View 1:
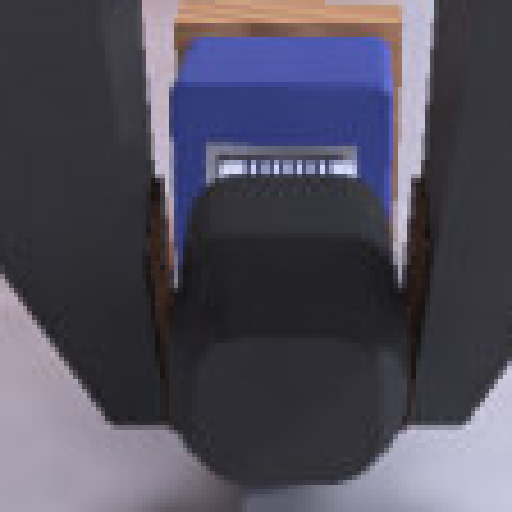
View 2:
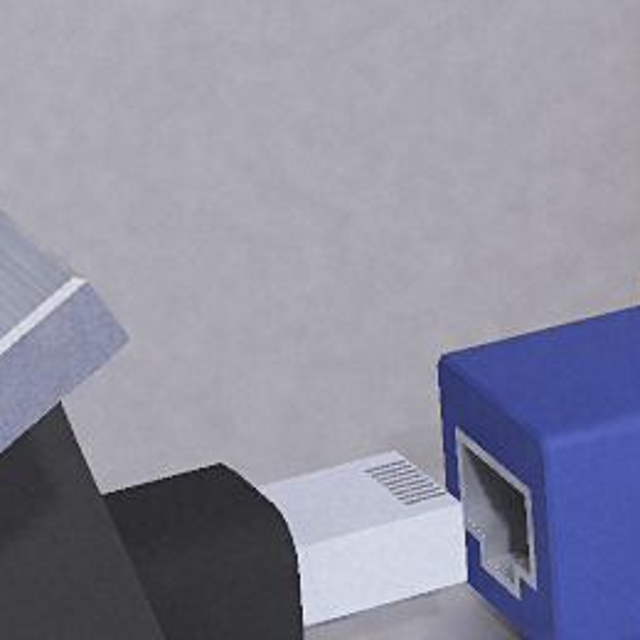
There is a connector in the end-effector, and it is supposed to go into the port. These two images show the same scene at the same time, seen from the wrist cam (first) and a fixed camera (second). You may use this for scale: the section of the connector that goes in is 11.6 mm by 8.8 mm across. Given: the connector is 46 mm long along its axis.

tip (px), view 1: [288, 198]

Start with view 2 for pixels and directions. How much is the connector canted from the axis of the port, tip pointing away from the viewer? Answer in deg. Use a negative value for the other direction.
2
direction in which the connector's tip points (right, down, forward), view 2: [0.90, -0.18, 0.40]
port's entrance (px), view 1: [281, 193]
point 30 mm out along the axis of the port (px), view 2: [145, 599]
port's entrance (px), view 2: [496, 507]

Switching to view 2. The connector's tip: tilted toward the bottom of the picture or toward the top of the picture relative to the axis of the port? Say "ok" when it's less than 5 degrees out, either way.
ok

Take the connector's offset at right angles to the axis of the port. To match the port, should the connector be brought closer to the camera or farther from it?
Farther

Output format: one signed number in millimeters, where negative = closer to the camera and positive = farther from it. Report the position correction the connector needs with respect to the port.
1.3
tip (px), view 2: [433, 514]
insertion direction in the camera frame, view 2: [0.91, -0.18, 0.37]
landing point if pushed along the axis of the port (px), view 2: [499, 496]
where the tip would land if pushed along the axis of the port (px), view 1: [290, 179]
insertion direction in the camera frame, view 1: [0.03, -0.55, 0.84]

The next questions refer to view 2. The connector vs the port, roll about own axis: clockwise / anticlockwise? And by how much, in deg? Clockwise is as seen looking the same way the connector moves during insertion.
0 degrees
